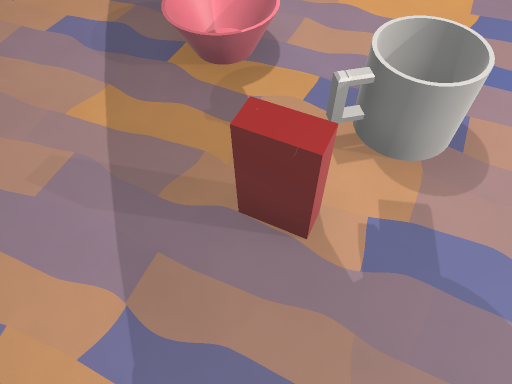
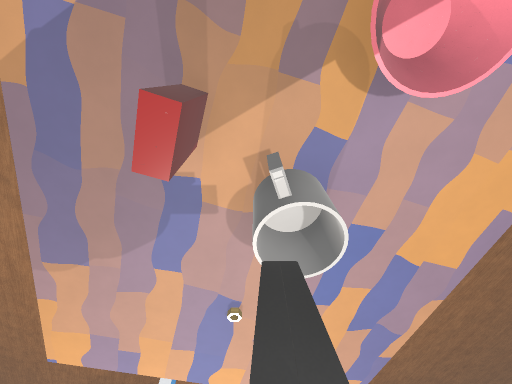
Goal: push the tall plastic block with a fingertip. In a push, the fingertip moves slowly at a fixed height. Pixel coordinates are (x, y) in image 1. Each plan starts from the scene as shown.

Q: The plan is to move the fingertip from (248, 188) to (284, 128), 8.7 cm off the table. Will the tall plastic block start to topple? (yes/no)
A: yes

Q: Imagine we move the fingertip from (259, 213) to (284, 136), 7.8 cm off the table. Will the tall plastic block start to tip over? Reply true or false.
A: true
